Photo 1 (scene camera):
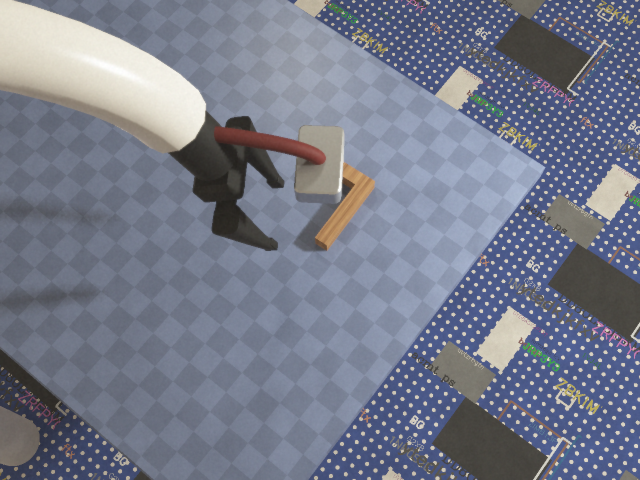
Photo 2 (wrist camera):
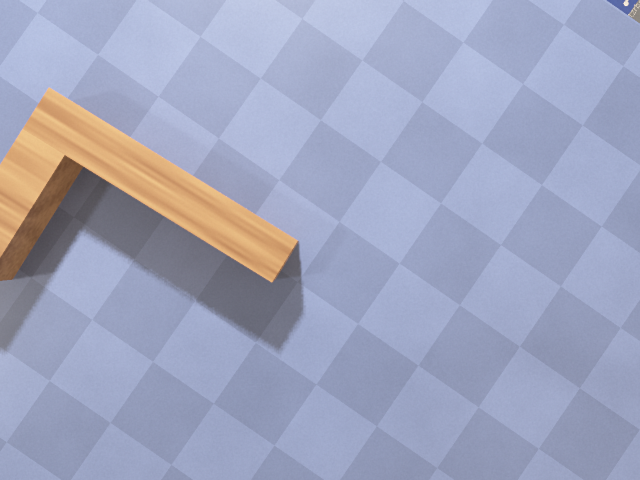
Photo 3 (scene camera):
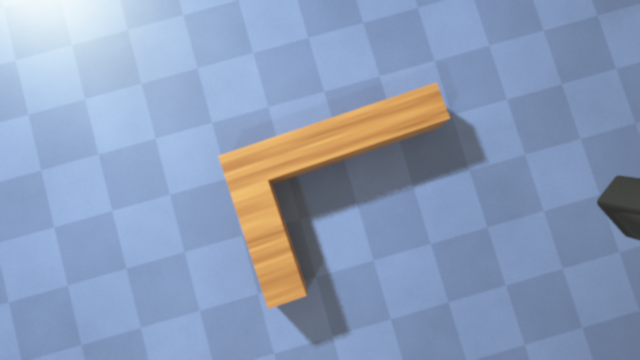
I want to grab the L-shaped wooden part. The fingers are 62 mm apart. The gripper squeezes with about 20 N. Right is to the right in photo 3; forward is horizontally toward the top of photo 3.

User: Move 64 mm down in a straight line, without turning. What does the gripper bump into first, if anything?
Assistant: Nothing
